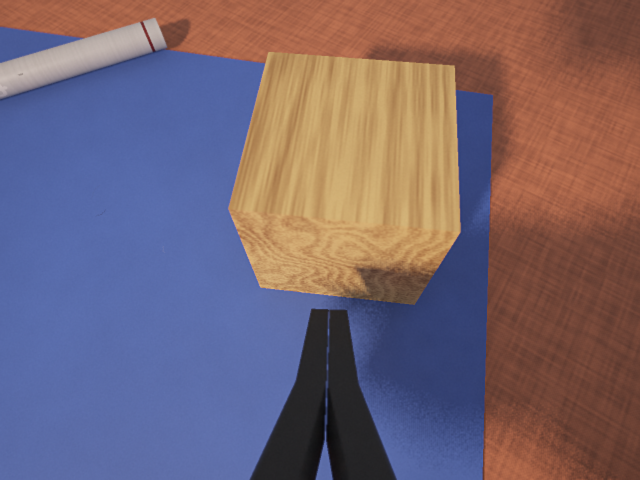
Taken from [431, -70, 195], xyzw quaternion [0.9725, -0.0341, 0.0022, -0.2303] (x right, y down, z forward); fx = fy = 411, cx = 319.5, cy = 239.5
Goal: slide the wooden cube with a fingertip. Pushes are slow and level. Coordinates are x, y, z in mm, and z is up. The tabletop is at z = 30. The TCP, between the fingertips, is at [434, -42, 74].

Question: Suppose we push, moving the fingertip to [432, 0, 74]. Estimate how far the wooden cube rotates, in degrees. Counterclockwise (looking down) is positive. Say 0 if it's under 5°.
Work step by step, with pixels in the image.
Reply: The push goes from [328, 336] to [313, 214].
In the image, it goes mostly up.
The center of mass is at [347, 188]. Projected to the push's height, it's at [348, 170].
The push's line passes left of the center of mass.
Pushing up, left of the center of mass, turns it clockwise.
Answer: -9
